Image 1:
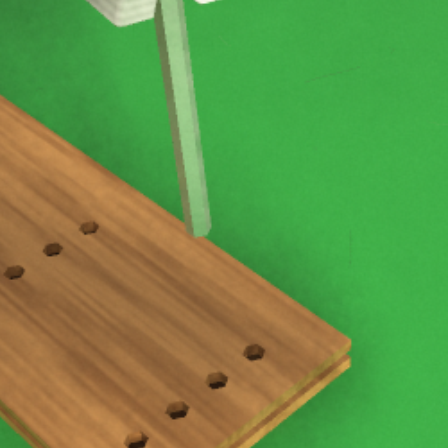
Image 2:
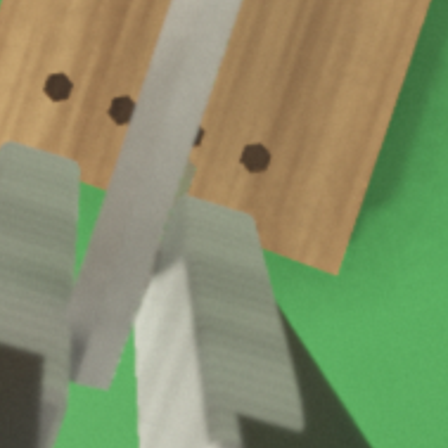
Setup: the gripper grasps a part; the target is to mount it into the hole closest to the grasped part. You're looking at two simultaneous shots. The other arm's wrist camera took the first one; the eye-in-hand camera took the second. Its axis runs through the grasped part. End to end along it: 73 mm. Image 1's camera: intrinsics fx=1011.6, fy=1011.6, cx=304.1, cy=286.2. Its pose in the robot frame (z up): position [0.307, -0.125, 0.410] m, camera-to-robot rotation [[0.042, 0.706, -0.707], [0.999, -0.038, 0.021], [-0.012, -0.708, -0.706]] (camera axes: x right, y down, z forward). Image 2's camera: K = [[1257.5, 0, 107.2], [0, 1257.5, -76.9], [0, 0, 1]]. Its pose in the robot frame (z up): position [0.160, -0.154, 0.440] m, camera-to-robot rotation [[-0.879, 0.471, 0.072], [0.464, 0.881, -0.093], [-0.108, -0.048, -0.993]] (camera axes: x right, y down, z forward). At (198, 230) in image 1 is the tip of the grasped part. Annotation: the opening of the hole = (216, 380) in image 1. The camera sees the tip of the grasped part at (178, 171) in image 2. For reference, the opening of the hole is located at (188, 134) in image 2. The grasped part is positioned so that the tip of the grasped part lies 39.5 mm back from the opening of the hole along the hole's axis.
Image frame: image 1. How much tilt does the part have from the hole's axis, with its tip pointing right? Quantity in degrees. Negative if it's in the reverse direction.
1

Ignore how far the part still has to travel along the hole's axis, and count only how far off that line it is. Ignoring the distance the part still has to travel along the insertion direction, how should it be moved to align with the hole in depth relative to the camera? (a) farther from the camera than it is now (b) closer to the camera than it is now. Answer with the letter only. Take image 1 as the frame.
b

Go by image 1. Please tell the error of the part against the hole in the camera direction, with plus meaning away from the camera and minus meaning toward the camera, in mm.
+0.6 mm

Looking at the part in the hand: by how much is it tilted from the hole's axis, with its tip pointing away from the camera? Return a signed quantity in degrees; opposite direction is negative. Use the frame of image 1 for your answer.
1
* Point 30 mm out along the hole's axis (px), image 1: (204, 272)
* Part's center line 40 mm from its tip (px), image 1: (170, 25)
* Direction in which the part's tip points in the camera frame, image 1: [0.03, 0.70, 0.72]
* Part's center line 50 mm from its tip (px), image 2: (130, 263)
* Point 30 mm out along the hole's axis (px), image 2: (178, 163)
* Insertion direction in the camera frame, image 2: [0.11, 0.05, 0.99]
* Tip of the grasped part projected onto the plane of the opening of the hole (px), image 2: (192, 131)
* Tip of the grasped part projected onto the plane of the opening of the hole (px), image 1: (215, 378)

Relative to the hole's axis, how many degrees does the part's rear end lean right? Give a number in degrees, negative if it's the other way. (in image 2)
-1
